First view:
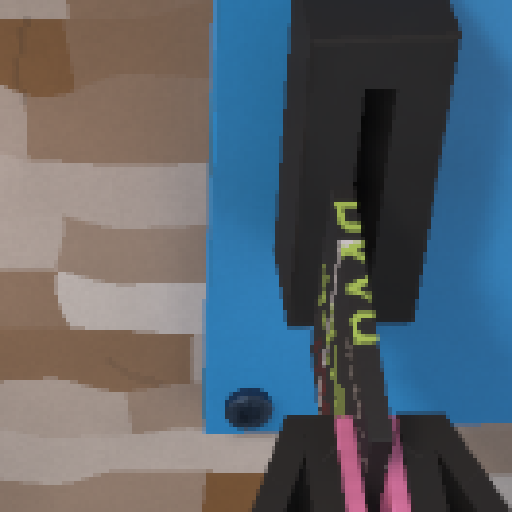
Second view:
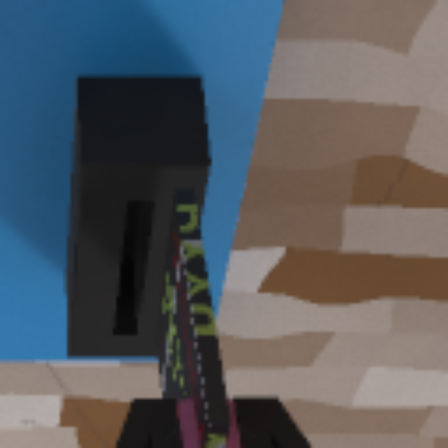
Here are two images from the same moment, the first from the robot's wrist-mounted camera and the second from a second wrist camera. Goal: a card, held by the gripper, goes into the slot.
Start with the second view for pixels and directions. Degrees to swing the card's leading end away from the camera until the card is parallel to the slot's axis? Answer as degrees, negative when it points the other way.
-5
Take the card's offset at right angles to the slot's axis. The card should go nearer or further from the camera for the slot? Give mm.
Further, 5.5 mm.
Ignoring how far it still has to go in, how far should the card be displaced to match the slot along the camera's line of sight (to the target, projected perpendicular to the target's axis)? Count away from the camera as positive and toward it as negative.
+5.5 mm
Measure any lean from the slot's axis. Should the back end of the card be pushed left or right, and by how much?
Left, 2°
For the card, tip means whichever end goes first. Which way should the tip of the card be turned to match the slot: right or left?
Right
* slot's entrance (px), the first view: [367, 195]
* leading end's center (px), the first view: [330, 270]
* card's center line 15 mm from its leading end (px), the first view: [345, 381]
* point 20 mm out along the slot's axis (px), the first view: [400, 325]
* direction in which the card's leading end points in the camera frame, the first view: [-0.02, -0.79, 0.61]
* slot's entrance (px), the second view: [133, 271]
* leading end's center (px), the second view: [173, 268]
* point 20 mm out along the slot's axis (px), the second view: [141, 412]
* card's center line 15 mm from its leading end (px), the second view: [187, 368]
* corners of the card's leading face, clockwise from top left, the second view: [174, 188], [193, 187], [172, 338], [155, 339]
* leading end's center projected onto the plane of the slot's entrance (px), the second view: [170, 238]
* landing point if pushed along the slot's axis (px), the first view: [324, 243]
